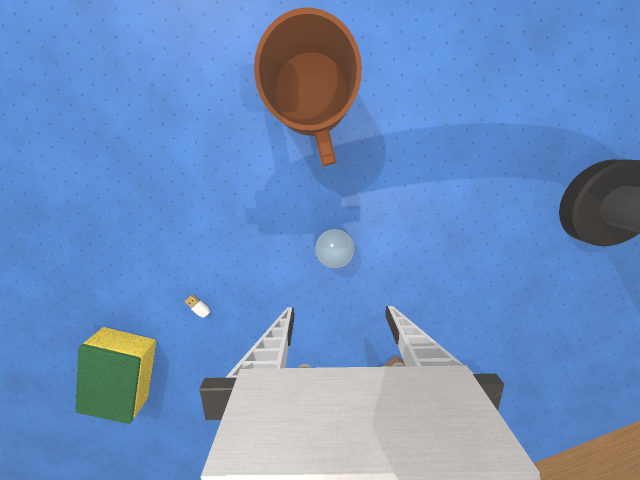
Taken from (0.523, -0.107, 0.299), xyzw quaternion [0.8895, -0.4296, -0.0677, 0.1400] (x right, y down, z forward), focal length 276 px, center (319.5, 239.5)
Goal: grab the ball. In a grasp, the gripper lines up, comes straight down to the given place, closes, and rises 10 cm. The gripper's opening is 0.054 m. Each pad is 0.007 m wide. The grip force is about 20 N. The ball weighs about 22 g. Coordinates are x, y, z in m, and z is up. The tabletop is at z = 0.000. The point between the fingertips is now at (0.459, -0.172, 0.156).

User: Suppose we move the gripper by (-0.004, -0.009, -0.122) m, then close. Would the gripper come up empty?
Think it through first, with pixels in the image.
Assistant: Open fingertips: (309, 253) and (362, 252)
Their height above the table: 0.034 m
Way in: clear.
The fingers overlap it by 0.007 m from their tips.
They meet a corner or a slope.
That's too steep for friction to hold.
Answer: Yes.
